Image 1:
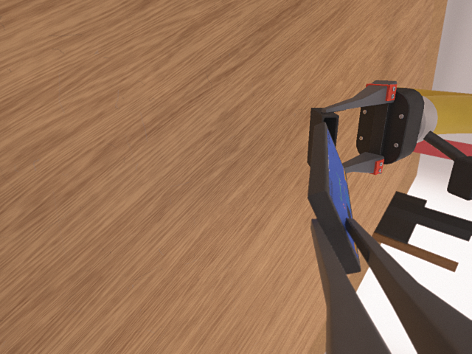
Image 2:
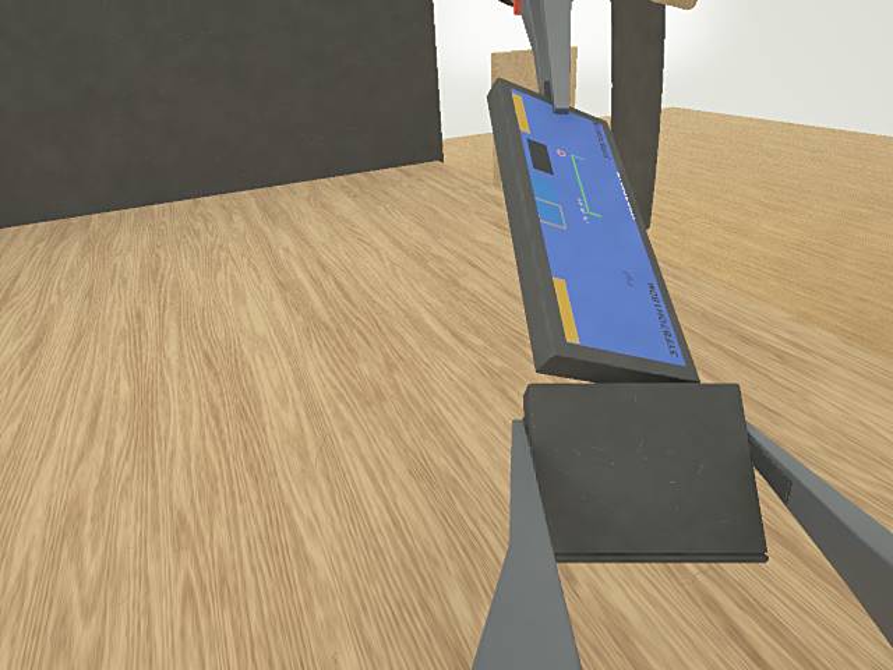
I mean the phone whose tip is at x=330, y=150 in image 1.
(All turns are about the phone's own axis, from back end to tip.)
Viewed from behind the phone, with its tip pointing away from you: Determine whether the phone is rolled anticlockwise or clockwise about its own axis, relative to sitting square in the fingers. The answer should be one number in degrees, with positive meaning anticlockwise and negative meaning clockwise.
27
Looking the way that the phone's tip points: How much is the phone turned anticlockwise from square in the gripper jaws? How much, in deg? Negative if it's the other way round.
27
